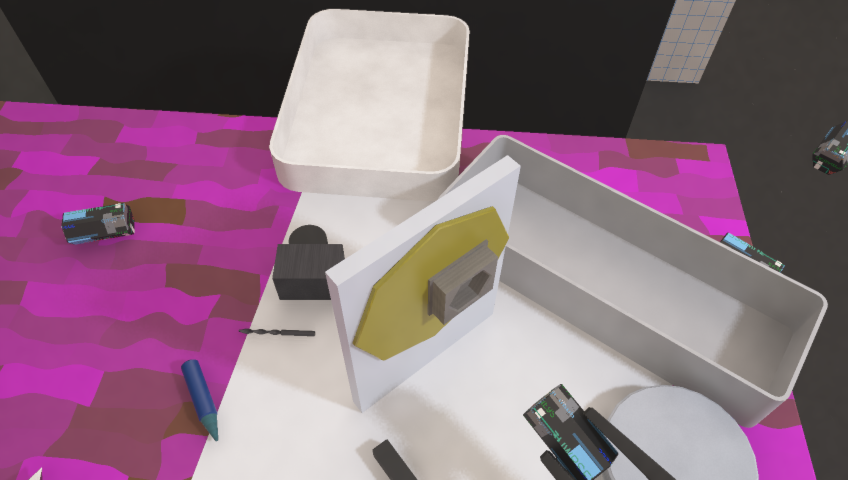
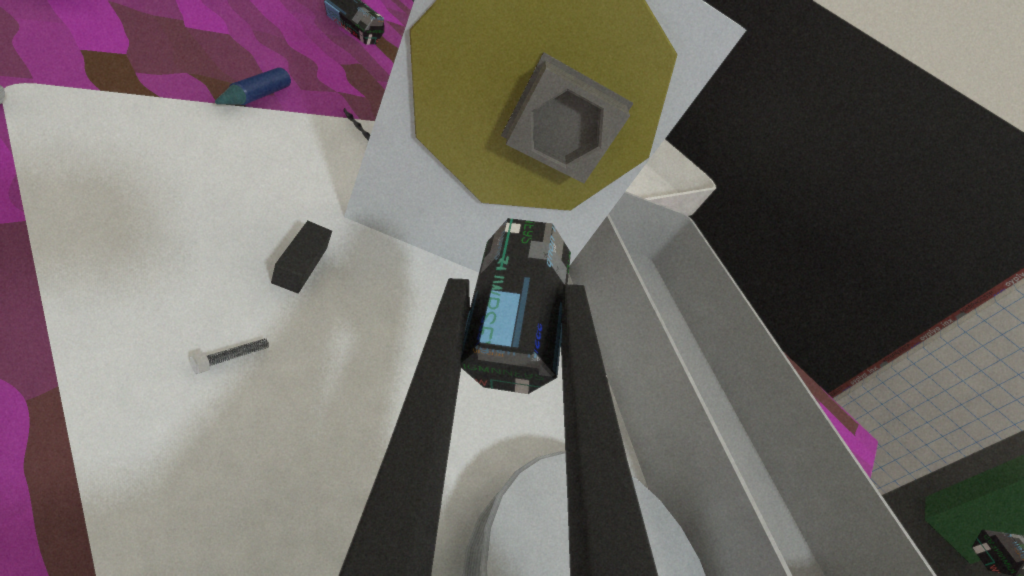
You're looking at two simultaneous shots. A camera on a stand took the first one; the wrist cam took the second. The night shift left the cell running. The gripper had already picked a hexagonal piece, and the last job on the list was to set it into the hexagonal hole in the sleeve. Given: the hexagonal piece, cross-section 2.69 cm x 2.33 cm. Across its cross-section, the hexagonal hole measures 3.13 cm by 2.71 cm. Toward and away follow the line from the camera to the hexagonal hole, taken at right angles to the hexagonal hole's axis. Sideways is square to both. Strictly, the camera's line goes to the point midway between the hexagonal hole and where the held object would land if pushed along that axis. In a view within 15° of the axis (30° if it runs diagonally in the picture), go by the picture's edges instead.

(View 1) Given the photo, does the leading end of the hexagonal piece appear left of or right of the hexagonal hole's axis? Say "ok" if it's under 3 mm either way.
left
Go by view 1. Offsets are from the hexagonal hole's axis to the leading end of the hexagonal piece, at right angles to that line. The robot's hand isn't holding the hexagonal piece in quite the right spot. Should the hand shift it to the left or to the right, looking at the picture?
It should shift it to the right.
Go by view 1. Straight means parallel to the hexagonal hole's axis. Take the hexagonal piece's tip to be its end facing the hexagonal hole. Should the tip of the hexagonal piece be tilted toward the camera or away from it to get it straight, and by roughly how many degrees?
Away from the camera, 12°
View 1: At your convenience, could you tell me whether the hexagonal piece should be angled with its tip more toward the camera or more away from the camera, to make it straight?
Away
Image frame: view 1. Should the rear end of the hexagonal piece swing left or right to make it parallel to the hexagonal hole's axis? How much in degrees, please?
6° right
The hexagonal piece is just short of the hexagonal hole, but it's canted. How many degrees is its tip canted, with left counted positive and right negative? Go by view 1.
-6°
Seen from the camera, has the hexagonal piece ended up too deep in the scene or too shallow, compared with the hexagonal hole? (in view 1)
Too deep
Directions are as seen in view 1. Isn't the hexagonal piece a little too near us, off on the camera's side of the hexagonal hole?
No
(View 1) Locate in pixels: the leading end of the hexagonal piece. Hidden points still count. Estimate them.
(541, 398)
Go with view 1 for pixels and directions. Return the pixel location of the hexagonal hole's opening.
(470, 291)
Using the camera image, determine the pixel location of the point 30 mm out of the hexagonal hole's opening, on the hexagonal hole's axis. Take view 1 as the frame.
(507, 328)
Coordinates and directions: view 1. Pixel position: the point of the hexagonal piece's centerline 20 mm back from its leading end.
(566, 429)
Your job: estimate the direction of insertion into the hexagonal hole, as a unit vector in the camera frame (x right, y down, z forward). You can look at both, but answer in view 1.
[-0.64, -0.63, 0.45]
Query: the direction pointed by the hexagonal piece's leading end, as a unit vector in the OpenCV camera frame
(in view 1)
[-0.61, -0.75, 0.25]
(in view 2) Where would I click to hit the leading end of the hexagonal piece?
(528, 245)
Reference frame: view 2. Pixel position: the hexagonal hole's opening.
(566, 130)
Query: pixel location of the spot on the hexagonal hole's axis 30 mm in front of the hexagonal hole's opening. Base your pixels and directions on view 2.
(570, 163)
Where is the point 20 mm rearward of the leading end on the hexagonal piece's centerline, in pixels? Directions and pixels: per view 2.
(519, 295)
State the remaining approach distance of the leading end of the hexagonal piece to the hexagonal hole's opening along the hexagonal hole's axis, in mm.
68 mm
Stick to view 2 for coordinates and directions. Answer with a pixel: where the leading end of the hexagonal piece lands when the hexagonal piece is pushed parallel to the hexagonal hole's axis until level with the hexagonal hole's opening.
(531, 152)
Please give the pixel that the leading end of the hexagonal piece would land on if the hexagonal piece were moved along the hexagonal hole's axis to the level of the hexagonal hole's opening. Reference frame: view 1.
(458, 313)
